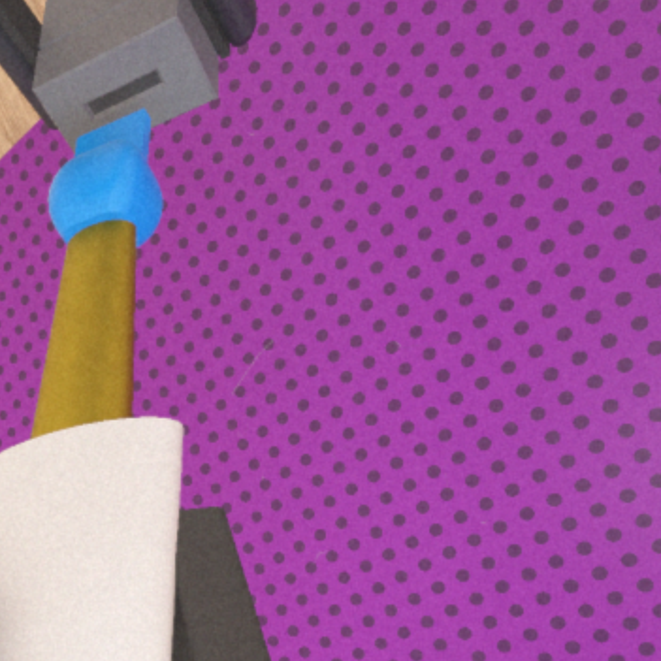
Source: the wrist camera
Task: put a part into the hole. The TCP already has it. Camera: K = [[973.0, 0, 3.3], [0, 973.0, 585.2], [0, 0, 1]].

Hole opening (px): (124, 95)
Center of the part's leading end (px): (113, 127)
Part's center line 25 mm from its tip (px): (98, 262)
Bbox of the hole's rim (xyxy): [87, 72, 162, 117]
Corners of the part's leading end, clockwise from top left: (78, 136), (144, 107), (149, 117), (84, 145)
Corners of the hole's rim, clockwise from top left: (87, 106), (155, 72), (162, 84), (94, 117)
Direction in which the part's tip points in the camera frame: [0.12, -0.89, 0.44]
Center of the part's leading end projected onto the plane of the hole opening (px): (117, 85)
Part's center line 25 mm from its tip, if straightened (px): (100, 261)

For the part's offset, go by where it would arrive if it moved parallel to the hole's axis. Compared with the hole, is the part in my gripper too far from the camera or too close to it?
It's too close to the camera.

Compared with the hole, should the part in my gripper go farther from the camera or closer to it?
It should go farther from the camera.

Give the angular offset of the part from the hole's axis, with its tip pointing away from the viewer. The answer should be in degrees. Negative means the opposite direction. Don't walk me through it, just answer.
0

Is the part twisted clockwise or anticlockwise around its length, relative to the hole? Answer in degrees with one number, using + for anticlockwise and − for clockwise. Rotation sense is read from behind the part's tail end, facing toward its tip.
-1

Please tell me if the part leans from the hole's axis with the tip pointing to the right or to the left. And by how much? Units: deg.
1° right

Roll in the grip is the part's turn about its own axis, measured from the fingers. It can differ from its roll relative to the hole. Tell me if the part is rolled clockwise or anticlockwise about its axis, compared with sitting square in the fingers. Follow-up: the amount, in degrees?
32° anticlockwise

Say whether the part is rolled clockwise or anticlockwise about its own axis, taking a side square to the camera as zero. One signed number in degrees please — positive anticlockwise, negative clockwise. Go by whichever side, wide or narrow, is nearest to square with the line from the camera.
+32
